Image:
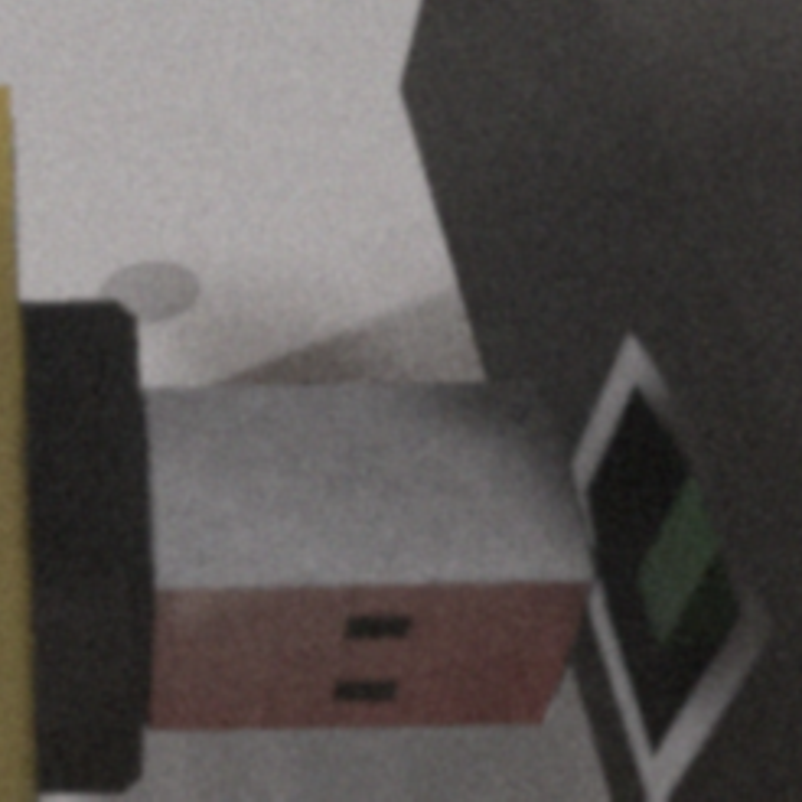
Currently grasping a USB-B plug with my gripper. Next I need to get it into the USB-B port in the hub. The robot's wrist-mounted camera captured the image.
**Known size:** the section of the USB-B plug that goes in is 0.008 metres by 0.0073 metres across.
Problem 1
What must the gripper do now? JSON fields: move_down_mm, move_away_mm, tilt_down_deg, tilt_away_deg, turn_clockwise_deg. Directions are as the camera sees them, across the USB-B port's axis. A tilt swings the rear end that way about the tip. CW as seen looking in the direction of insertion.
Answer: {"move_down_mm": 0.7, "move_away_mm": -3.1, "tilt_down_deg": 3, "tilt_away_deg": -5, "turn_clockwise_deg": 2}

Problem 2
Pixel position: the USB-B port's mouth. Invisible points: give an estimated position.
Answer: (651, 558)

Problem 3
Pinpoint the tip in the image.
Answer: (550, 540)

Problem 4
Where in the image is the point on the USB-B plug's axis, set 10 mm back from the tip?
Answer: (208, 546)

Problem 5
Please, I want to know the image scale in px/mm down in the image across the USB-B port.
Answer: 37.8

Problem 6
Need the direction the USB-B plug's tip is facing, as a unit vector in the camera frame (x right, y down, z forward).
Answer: [1.00, -0.01, 0.02]

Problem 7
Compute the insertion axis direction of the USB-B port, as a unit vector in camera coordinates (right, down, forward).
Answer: [0.99, -0.03, 0.12]

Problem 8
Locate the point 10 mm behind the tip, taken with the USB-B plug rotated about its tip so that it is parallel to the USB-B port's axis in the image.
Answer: (212, 563)

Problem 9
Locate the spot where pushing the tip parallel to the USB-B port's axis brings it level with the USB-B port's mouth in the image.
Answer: (607, 536)

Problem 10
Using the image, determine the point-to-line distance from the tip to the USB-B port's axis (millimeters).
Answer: 3 mm
